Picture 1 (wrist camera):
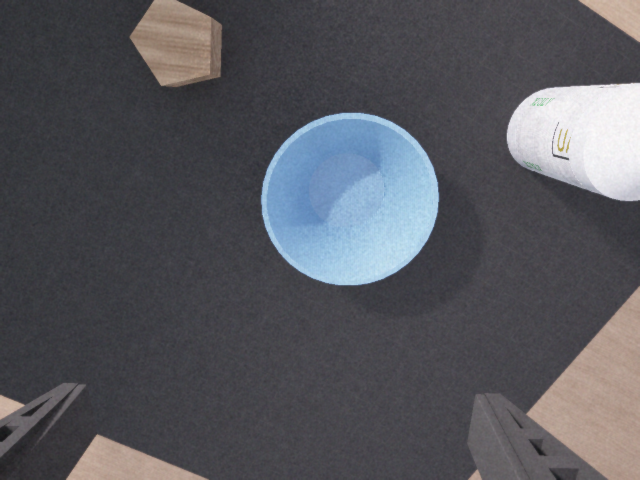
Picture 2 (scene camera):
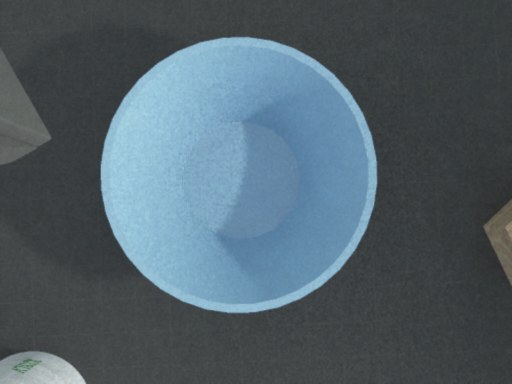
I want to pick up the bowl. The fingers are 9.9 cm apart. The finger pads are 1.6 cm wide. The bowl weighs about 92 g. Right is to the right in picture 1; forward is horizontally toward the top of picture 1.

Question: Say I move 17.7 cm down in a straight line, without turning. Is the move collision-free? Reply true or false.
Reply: true
